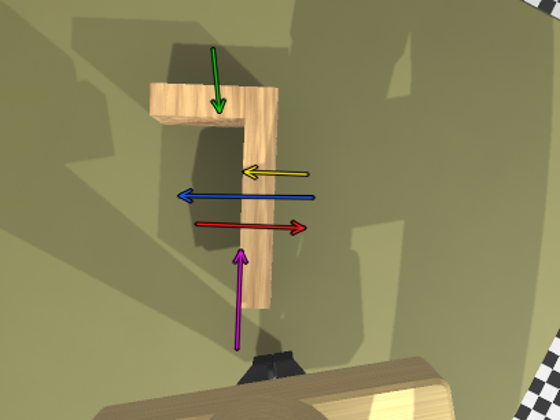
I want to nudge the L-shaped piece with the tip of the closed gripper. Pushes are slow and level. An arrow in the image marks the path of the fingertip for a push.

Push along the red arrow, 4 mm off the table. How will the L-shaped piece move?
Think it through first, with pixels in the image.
The push goes from (196, 224) to (303, 228).
In the image, it goes mostly right.
The center of mass is at (241, 170).
The push's line passes below the center of mass.
Pushing right, below the center of mass, turns it counterclockwise.
Answer: It slides, and turns counterclockwise by about 40° (seen from above).
